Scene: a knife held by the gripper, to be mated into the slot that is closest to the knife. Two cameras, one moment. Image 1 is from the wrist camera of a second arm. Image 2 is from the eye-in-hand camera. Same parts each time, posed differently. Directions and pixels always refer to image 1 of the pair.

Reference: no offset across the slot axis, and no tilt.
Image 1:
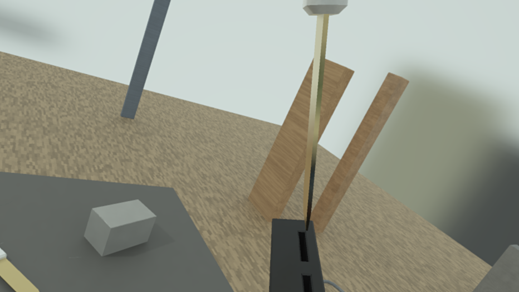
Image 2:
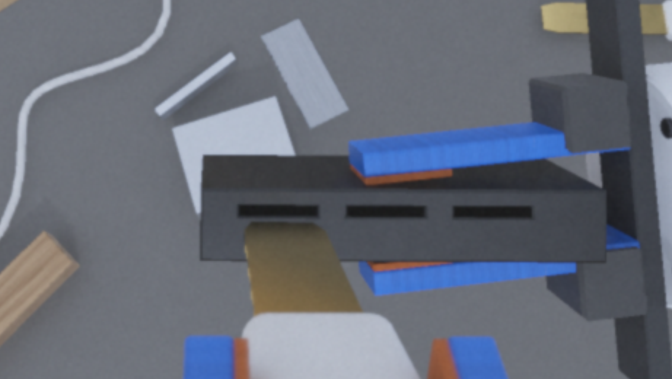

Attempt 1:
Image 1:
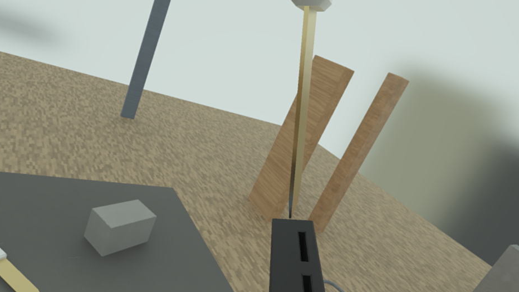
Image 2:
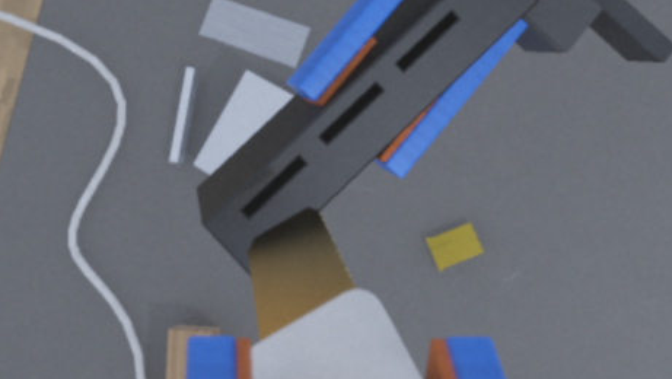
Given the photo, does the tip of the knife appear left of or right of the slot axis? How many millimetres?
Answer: 4 mm left
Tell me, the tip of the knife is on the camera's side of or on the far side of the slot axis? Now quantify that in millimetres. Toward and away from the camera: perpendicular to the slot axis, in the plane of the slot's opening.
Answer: 3 mm to the far side
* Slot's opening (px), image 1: [303, 244]
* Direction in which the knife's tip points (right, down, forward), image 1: [-0.03, 0.95, 0.32]
